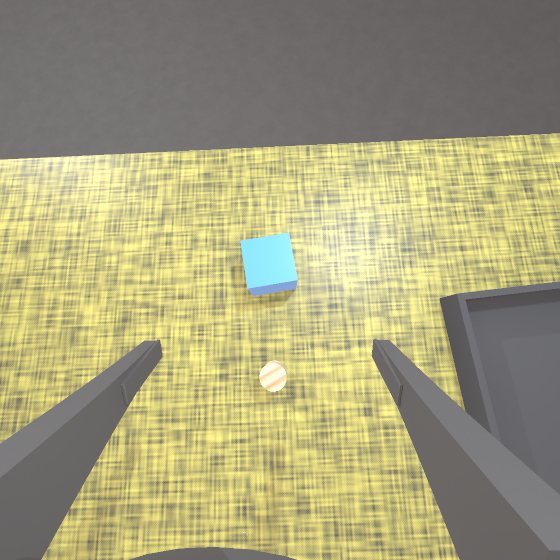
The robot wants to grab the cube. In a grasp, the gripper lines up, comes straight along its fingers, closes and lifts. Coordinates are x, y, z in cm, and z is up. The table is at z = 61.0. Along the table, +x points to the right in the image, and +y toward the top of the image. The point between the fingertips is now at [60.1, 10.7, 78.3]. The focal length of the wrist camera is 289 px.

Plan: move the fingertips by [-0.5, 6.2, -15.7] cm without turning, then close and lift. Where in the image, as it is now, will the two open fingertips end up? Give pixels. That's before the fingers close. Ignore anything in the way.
[224, 284] and [320, 283]

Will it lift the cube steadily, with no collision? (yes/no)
yes
